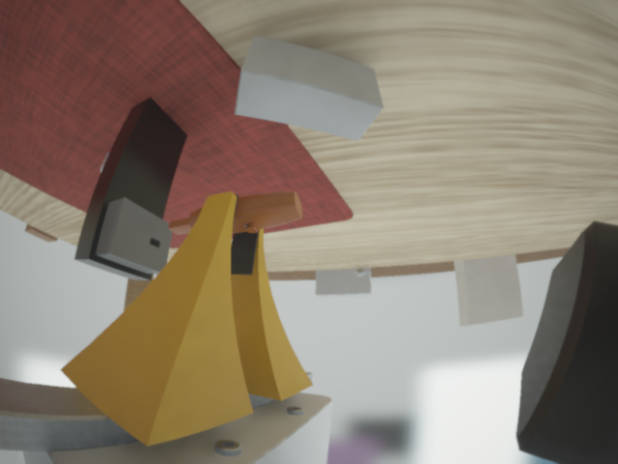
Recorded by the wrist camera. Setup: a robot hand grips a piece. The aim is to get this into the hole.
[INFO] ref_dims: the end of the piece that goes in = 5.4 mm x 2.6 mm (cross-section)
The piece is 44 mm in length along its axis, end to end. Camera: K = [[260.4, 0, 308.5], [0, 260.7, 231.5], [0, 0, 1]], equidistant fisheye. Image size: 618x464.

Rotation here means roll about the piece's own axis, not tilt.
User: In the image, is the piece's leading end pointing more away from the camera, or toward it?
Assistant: away
